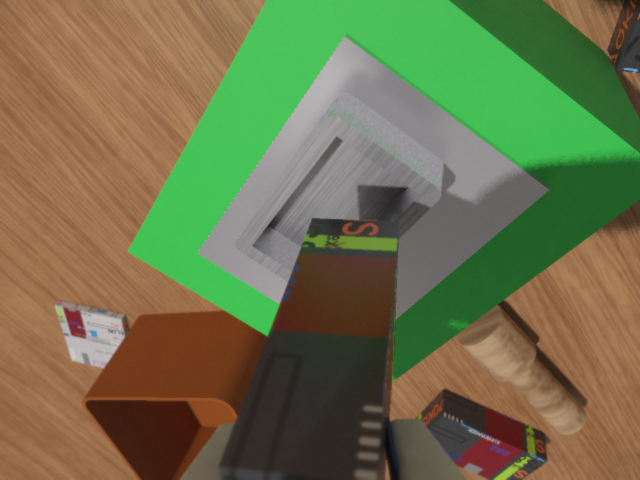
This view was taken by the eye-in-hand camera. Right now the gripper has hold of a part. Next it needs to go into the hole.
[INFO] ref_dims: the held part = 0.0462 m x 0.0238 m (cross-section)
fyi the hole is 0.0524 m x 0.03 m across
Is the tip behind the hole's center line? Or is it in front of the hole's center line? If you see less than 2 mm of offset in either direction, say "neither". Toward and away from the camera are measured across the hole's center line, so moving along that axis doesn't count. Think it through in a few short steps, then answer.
Tip at (356, 288), hole at (329, 222)
Gap along the axis ≈ 19.6 mm
Pushed straight in, it lands at (366, 247)
Its miss has a component of 14.0 px away from the viewer
Scale that way ≈ 2.49 px/mm
Offset = 14.0 / 2.49 = 5.6 mm
=> Behind
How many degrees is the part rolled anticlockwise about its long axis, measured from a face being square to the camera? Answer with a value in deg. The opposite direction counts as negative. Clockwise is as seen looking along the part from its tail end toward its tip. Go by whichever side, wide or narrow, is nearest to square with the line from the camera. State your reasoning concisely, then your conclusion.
Across its tip, its midline runs from (319, 286) to (393, 290)
Square to the camera, that would run from (319, 281) to (393, 295)
So it's rolled about 9° anticlockwise
=> 9
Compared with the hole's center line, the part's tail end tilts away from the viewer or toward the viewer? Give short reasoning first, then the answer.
If it were straight, the part would be seen about 43° from end-on
It's seen about 35° from end-on
Its tail end leans 43 - 35 = 8° toward the viewer, so its tip points away from the viewer
=> Toward
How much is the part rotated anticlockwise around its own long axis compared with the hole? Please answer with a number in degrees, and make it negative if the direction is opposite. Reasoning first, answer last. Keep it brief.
Across its tip, its midline runs from (319, 286) to (393, 290)
Matched to the hole, that would run from (325, 267) to (385, 308)
So it's rolled about 36° anticlockwise
=> 36
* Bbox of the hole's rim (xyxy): [251, 136, 420, 292]
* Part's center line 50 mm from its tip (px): (331, 417)
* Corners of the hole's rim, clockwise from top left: (336, 136), (420, 195), (324, 292), (251, 245)
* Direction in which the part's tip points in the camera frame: [0.15, -0.49, 0.86]
